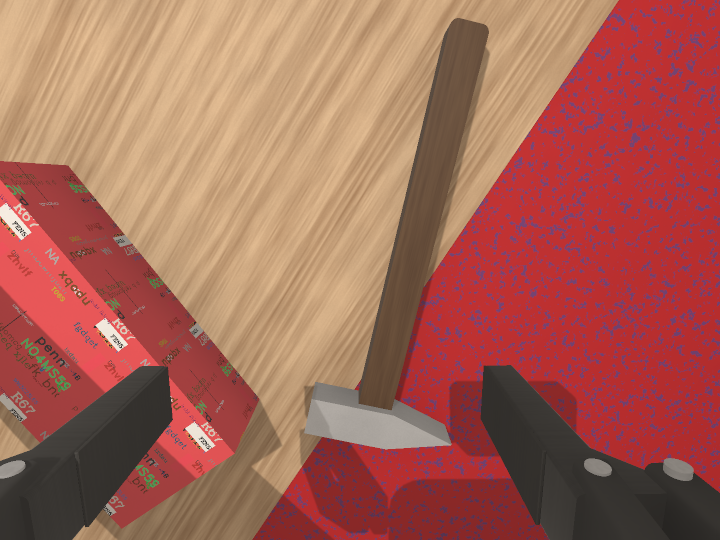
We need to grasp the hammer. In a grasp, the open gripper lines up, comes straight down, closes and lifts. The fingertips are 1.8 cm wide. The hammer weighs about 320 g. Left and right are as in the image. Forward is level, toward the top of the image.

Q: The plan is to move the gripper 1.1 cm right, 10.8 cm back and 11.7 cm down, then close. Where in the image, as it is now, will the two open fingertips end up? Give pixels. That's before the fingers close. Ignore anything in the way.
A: (282, 463) and (437, 463)

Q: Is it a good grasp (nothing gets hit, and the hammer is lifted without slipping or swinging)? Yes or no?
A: No
